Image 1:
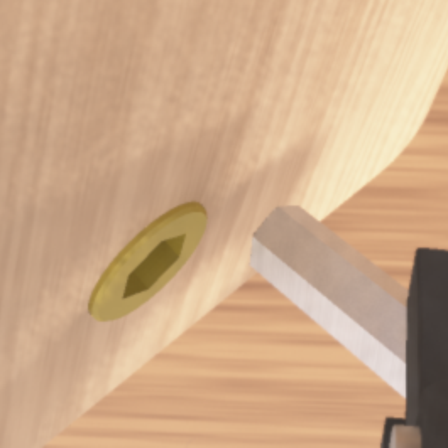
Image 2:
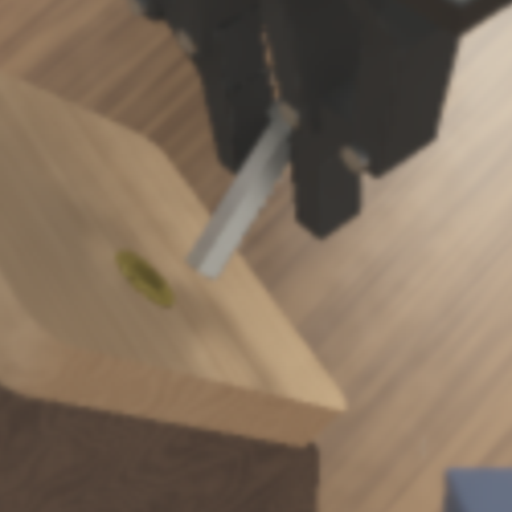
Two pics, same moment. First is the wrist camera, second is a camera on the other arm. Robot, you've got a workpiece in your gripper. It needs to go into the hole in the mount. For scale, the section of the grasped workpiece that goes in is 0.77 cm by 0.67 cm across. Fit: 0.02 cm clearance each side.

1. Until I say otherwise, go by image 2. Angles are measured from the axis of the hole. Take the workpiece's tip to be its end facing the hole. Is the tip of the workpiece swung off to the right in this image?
Yes.
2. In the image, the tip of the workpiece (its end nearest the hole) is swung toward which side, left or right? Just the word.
right
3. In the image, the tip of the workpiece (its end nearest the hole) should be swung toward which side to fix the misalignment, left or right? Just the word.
left
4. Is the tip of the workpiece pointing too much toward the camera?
Yes
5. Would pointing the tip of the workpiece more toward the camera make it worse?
Yes
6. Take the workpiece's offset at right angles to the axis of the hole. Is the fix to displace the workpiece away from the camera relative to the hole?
No
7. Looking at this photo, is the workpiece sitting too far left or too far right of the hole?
It's sitting too far right.
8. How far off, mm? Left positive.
-6 mm
